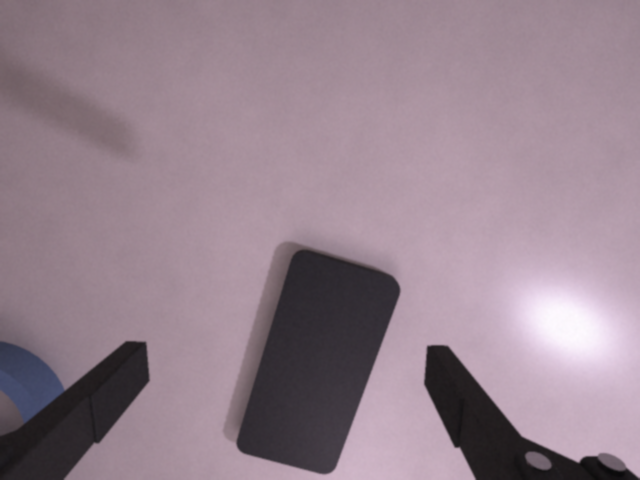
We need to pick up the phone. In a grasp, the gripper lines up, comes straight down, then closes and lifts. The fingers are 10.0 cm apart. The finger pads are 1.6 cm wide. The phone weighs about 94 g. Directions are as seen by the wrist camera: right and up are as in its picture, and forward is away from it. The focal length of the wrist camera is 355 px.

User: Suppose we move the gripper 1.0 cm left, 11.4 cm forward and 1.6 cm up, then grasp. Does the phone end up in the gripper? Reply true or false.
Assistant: false
